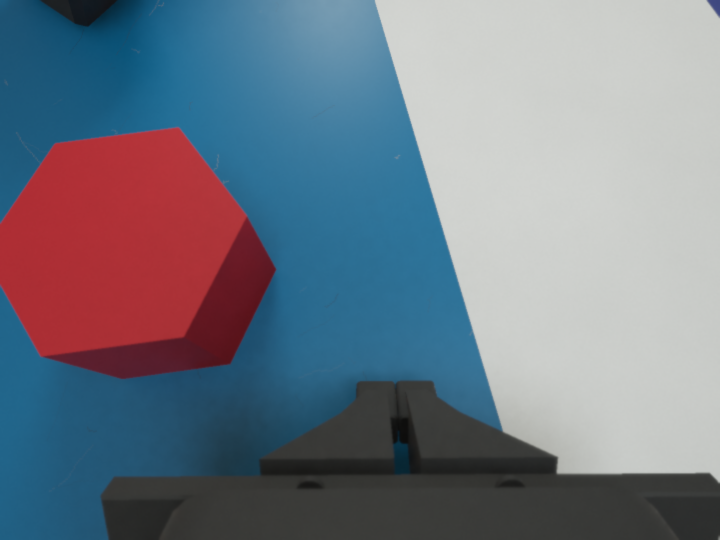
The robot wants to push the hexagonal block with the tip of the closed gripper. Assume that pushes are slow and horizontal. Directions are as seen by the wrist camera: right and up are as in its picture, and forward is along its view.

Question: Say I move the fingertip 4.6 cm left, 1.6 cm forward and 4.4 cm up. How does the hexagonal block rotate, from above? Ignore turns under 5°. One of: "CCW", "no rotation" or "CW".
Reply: CCW
